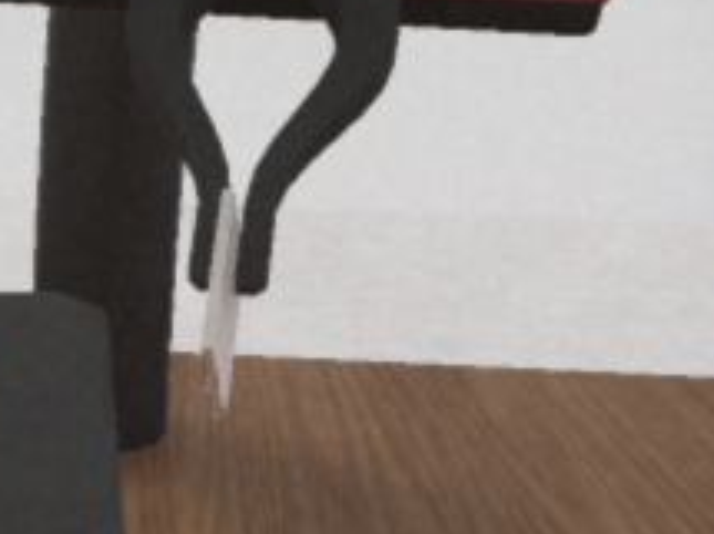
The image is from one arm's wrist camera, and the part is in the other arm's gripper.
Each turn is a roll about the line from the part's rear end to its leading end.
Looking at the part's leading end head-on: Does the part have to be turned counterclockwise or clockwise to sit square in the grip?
clockwise
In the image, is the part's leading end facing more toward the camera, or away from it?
toward
